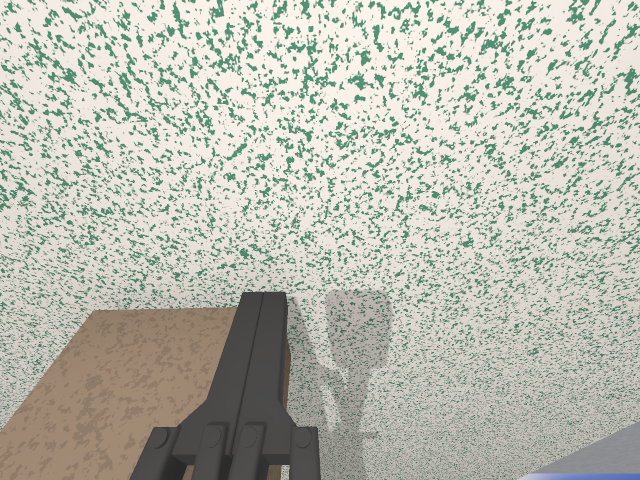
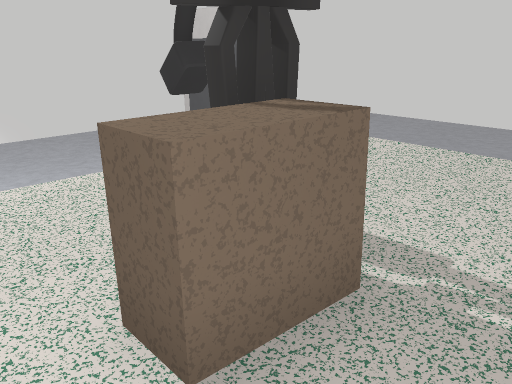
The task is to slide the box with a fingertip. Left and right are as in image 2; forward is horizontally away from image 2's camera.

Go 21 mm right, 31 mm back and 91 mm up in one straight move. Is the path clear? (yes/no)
no
